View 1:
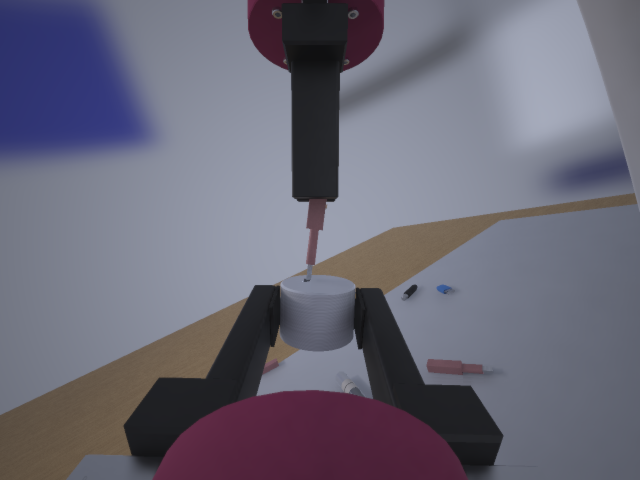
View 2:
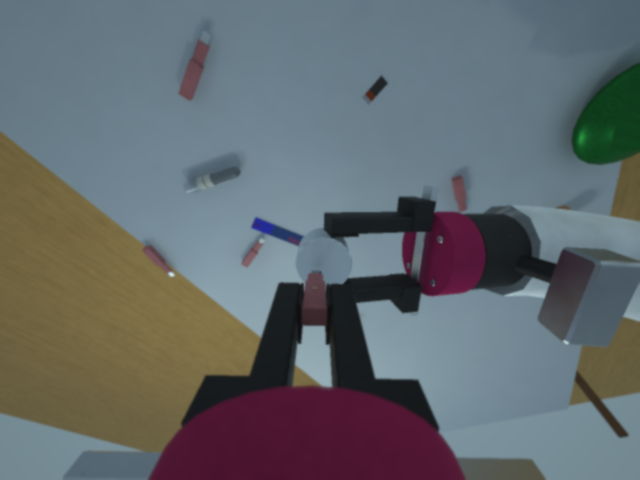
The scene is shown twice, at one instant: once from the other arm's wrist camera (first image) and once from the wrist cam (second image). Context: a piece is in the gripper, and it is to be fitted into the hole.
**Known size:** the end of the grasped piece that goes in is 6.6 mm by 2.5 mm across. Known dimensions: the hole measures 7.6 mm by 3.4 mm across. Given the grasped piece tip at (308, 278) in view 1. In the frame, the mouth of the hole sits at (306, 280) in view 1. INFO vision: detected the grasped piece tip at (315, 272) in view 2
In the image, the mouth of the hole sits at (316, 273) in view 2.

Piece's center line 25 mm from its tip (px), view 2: (315, 286)
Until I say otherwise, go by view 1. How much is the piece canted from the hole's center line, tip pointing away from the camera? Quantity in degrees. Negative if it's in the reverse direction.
0
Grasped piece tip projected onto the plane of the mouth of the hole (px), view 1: (308, 279)
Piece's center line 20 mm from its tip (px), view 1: (313, 242)
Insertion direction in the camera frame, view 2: [0.00, -0.29, 0.96]
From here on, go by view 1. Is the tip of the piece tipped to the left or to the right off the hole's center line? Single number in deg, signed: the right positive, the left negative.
-5
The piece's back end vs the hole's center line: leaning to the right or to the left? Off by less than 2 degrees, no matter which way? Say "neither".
Right
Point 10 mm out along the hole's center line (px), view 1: (307, 261)
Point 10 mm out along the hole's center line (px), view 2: (316, 279)
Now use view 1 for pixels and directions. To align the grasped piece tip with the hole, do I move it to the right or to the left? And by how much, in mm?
1.1 mm left
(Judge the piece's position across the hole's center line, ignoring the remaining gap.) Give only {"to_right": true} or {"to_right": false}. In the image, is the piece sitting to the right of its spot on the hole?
{"to_right": true}
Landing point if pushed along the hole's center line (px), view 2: (315, 271)
